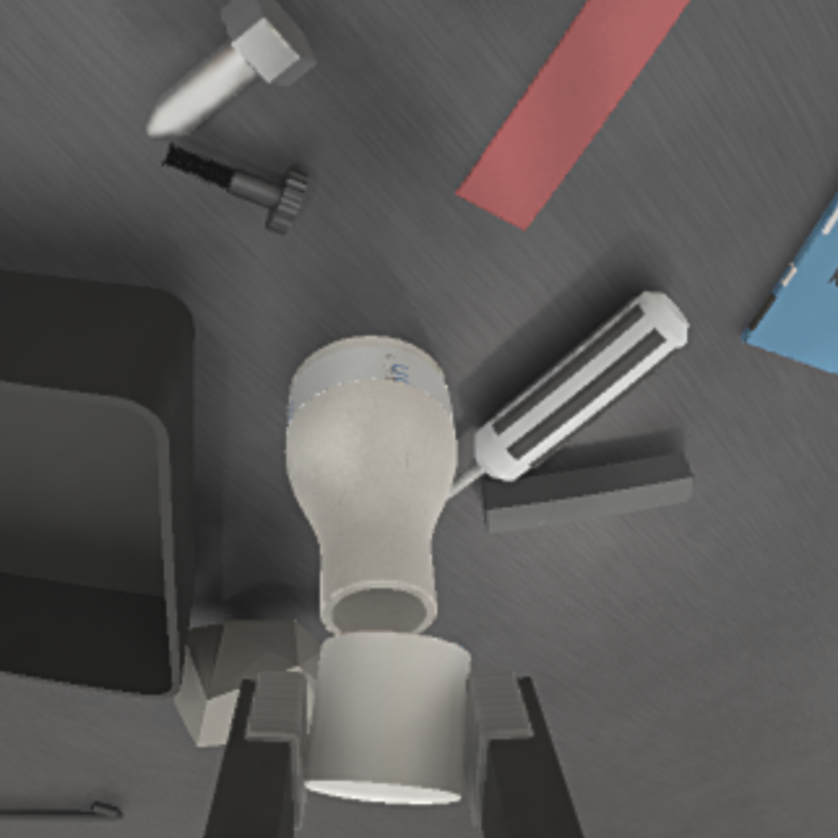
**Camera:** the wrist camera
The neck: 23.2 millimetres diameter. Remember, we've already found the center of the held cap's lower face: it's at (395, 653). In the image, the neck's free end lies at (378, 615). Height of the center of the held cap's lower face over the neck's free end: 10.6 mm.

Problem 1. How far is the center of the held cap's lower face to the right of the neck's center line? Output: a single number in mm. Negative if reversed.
2.9
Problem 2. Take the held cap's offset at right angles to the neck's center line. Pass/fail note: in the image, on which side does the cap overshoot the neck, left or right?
Right
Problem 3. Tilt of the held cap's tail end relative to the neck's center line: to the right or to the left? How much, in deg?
left, 8 degrees
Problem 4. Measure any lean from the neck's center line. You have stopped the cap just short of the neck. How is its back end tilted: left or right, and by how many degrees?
Left, 8°
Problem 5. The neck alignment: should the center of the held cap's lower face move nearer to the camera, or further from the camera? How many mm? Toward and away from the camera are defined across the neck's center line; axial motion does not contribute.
further, 1.8 mm
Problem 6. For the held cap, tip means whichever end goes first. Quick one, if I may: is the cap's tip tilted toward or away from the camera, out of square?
Toward
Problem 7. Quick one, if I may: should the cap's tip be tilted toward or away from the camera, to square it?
Away
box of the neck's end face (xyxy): [322, 583, 434, 644]
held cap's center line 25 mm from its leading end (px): (383, 778)
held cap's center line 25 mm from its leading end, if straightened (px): (403, 768)
